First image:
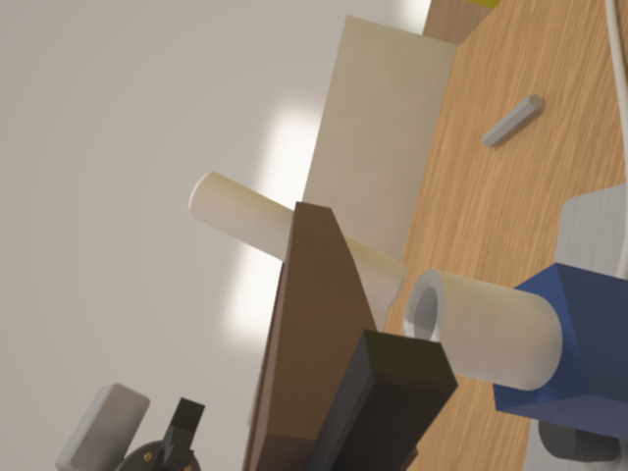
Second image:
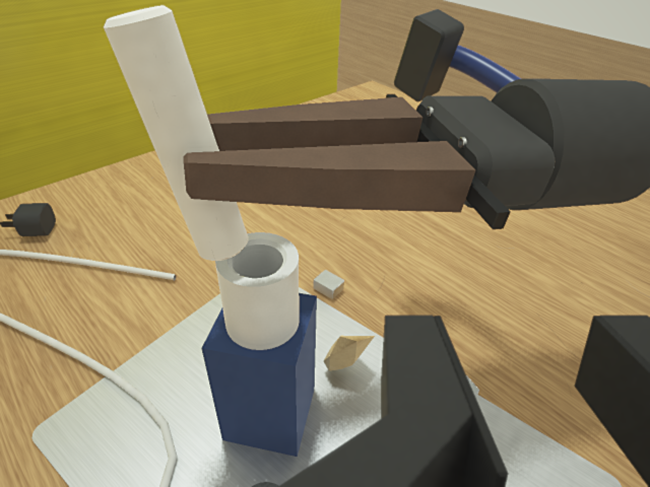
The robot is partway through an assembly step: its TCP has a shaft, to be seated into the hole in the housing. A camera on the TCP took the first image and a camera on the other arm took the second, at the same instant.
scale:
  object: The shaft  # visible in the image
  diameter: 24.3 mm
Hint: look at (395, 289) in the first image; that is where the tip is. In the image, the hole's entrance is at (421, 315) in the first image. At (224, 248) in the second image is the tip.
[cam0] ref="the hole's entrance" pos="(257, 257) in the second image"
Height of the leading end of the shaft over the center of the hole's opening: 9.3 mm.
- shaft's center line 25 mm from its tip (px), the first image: (348, 265)
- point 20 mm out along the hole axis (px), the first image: (376, 305)
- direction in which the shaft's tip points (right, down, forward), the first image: [0.90, 0.44, -0.04]
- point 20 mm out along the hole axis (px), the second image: (254, 225)
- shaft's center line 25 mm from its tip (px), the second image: (207, 203)
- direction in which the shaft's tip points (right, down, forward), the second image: [0.18, 0.81, 0.55]
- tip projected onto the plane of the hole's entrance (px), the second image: (226, 262)
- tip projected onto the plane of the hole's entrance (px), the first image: (414, 293)
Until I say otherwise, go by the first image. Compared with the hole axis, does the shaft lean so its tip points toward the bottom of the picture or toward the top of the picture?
down
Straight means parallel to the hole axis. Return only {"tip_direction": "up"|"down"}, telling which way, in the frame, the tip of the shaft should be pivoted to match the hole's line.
{"tip_direction": "up"}
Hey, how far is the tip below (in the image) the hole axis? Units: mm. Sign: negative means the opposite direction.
-8.8
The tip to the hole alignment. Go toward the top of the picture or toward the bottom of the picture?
down
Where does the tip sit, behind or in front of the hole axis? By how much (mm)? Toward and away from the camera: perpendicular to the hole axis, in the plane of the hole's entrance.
12.2 mm behind
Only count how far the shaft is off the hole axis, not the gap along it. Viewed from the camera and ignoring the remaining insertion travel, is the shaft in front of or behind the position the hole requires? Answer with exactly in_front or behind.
behind
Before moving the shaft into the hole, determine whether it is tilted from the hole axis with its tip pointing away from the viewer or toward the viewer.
toward
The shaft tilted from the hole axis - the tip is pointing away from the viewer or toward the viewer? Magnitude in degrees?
4 degrees toward
